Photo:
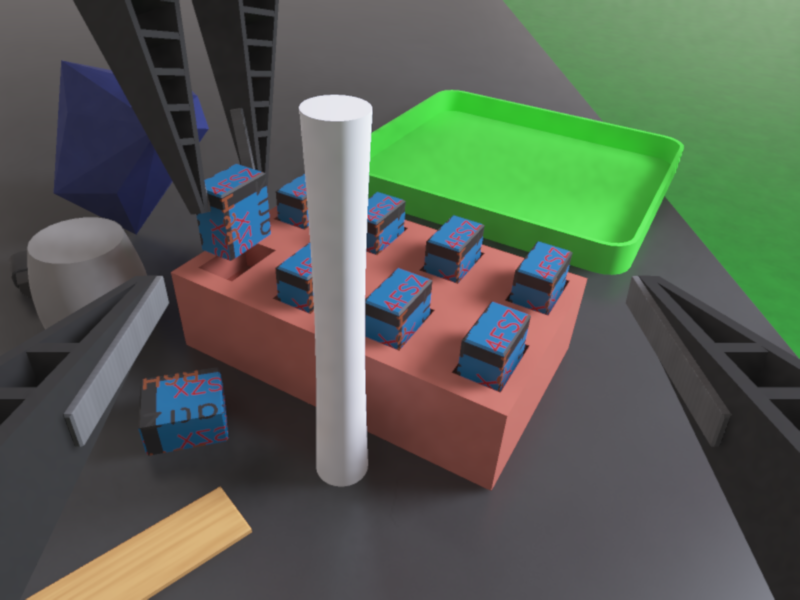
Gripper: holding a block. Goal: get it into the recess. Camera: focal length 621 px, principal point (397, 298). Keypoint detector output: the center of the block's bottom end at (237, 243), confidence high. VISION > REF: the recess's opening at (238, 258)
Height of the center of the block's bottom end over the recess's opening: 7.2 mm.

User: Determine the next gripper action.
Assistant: It's lined up and straight, so slide it straight in.
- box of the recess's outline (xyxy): [198, 238, 276, 281]
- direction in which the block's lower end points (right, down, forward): [-0.04, 0.80, 0.60]
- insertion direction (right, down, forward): [-0.04, 0.80, 0.60]
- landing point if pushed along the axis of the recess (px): (239, 258)
